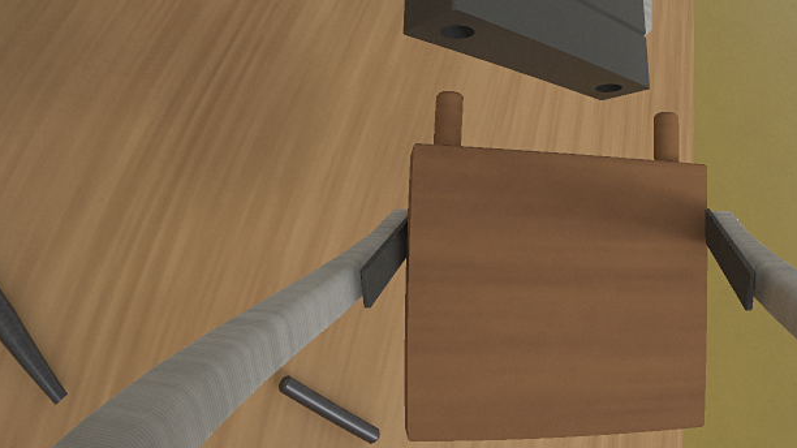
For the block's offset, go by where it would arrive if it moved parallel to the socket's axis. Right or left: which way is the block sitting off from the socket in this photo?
right
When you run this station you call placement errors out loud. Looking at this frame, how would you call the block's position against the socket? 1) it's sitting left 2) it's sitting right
2
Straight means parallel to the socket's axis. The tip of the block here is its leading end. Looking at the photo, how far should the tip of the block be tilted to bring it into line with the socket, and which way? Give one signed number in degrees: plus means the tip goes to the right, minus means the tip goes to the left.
-3.0°
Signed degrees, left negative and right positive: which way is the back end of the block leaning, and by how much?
-3.0°
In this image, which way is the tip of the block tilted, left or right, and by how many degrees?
Right, 3.0 degrees
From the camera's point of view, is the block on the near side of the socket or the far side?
The far side.
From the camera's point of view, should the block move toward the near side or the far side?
Toward the near side.
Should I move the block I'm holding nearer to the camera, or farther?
I should move it nearer.
